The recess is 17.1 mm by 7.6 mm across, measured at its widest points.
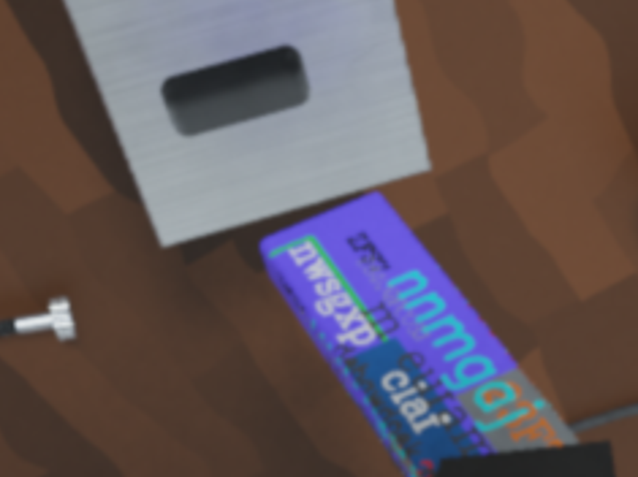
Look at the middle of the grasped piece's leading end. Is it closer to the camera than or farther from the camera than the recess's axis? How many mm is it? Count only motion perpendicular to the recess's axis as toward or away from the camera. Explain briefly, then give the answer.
Tip at [324, 234], recess at [236, 91]
Gap along the axis ≈ 19.7 mm
Pushed straight in, it lands at [296, 158]
Its miss has a component of 82.5 px farther from the camera
Scale that way ≈ 7.99 px/mm
Offset = 82.5 / 7.99 = 10.3 mm
Answer: farther, 10.3 mm

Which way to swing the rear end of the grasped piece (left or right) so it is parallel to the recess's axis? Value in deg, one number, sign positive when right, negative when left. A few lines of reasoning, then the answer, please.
Tip at [324, 234]
30 mm back along its center line: [442, 394]
If it were straight, that would be at [379, 378]
The difference has a component of 56.0 px right
At about 9.99 px/mm, that's 56.0 / 9.99 = 5.6 mm
Its rear end leans asin(5.6 / 30) = 11° that way, so its tip points left
Answer: -11

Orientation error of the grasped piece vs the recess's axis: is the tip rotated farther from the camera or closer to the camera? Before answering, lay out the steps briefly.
Tip at [324, 234]
30 mm back along its center line: [442, 394]
If it were straight, that would be at [379, 378]
The difference has a component of 40.6 px farther from the camera
At about 8.16 px/mm, that's 40.6 / 8.16 = 5.0 mm
Its rear end leans asin(5.0 / 30) = 10° that way, so its tip points closer to the camera
Answer: closer

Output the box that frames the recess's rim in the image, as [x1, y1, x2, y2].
[155, 40, 314, 140]

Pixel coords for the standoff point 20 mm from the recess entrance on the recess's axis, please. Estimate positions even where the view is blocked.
[261, 165]
